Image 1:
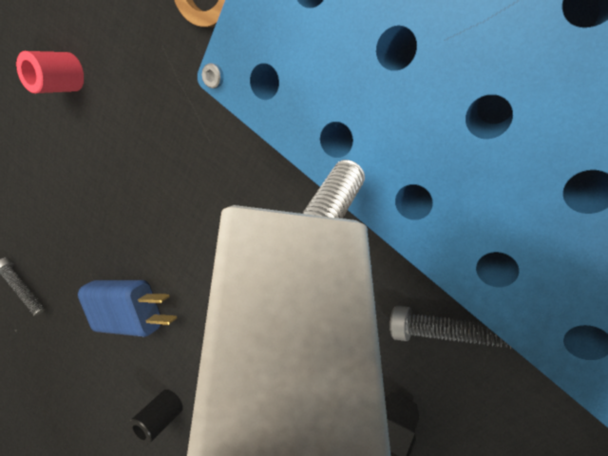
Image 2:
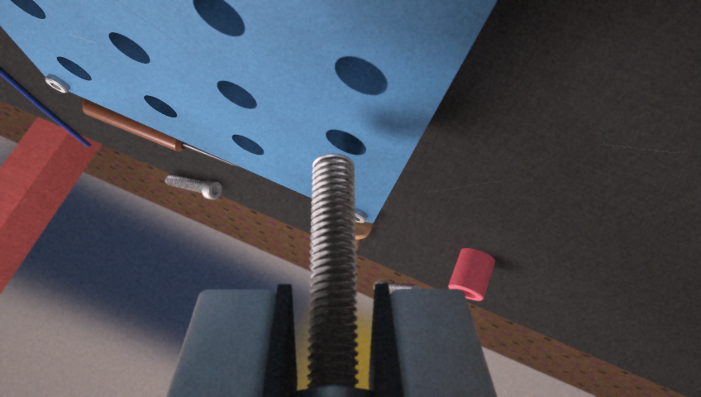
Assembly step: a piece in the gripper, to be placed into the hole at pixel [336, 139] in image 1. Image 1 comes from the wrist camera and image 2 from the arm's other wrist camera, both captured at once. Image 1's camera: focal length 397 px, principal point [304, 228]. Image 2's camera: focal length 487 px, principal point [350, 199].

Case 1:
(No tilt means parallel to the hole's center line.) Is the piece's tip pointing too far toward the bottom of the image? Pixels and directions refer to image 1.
No

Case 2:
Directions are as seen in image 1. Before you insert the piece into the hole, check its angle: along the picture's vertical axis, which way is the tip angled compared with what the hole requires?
Up

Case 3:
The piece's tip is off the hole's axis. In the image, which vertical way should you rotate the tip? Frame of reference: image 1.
Down

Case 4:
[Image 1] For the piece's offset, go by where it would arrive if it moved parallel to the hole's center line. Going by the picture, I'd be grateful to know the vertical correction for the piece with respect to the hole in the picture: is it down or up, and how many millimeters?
Up, 8.8 mm

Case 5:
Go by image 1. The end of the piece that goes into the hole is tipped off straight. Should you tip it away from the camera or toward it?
away

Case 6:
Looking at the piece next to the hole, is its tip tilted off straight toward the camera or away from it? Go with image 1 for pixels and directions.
Its tip is tilted off toward the camera.

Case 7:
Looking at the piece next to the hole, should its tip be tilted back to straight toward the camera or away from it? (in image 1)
Its tip should be tilted back away from the camera.

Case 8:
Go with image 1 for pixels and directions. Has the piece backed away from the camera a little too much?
No

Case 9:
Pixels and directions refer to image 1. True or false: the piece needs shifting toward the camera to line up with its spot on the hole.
False

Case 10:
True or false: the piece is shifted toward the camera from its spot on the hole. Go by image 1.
True
